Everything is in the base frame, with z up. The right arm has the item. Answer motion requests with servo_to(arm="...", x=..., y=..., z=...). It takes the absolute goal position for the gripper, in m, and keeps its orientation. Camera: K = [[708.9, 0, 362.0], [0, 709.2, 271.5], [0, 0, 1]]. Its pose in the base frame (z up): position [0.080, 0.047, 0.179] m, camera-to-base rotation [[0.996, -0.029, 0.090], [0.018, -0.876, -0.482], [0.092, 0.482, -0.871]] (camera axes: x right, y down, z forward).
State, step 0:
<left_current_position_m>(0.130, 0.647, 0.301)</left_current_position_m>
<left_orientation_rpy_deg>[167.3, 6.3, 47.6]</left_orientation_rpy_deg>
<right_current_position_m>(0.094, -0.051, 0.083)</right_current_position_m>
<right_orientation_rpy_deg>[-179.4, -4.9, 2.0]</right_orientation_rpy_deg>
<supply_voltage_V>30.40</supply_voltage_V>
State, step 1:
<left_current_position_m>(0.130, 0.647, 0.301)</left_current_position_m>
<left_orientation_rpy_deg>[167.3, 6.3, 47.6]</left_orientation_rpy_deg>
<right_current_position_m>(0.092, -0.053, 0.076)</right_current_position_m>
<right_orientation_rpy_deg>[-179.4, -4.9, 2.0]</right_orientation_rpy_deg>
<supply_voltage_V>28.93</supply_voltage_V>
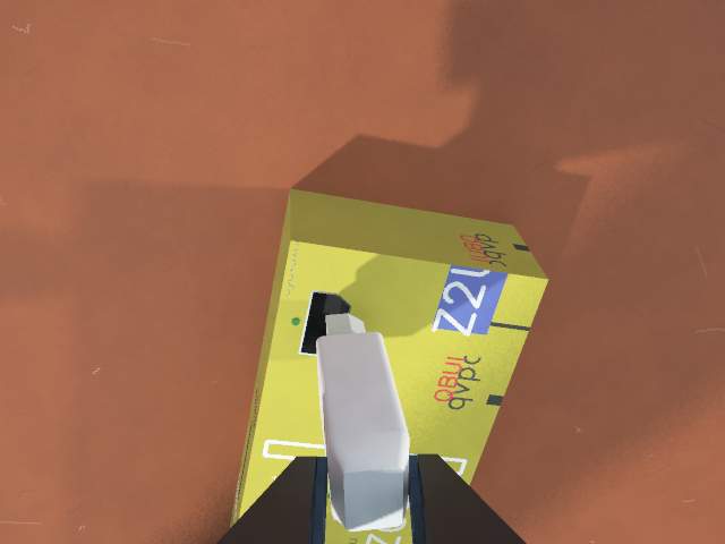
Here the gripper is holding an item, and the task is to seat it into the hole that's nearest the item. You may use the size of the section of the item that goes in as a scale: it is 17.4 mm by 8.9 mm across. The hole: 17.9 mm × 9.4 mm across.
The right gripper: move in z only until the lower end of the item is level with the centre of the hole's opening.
servo_to(arm="right", x=0.092, y=-0.053, z=0.070)

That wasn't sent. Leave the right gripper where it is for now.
servo_to(arm="right", x=0.092, y=-0.053, z=0.076)
